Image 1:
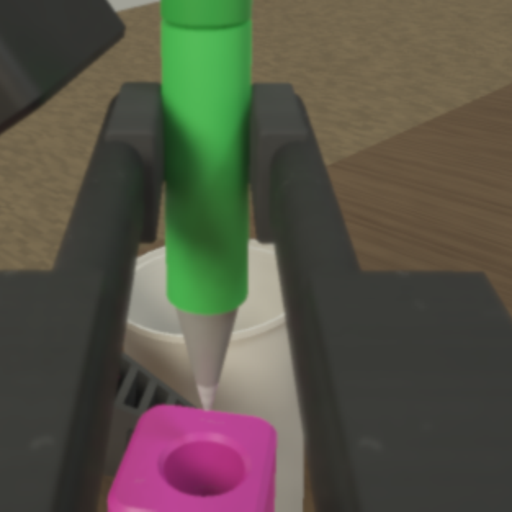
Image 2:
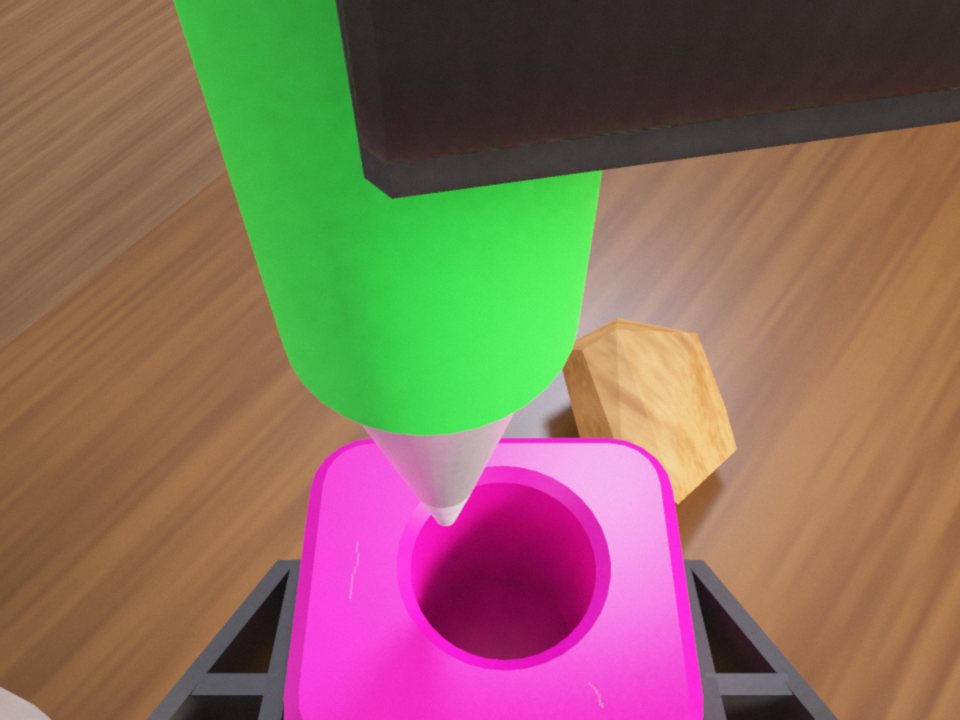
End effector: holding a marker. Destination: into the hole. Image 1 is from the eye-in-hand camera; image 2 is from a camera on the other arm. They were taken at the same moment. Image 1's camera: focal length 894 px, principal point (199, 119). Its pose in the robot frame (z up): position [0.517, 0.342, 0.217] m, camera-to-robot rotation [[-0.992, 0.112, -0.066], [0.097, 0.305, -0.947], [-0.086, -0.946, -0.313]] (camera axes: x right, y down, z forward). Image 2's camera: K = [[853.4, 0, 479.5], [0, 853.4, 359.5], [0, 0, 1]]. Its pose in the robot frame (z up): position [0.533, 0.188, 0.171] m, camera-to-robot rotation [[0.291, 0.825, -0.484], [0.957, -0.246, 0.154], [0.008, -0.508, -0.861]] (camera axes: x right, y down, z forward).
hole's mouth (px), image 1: (204, 463)
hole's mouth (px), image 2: (503, 560)

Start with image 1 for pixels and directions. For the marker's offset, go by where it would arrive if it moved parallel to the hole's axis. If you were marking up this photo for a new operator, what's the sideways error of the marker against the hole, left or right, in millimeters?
Right, 1 mm

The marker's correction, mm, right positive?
-1 mm
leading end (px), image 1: (207, 408)
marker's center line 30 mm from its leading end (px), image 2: (425, 251)
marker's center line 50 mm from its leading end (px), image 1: (206, 173)

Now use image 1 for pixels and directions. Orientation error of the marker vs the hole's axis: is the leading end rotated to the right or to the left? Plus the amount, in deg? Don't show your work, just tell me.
right, 0.3 deg
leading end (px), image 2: (445, 516)
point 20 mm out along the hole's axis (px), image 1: (204, 376)

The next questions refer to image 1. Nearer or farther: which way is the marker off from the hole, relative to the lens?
Farther
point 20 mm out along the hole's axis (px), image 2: (510, 444)
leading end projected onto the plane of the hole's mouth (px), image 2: (449, 563)
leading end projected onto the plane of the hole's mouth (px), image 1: (207, 447)

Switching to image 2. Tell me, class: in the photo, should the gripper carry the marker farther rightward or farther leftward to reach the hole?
It should carry it farther rightward.

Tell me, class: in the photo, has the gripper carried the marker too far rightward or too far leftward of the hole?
It has carried it too far leftward.
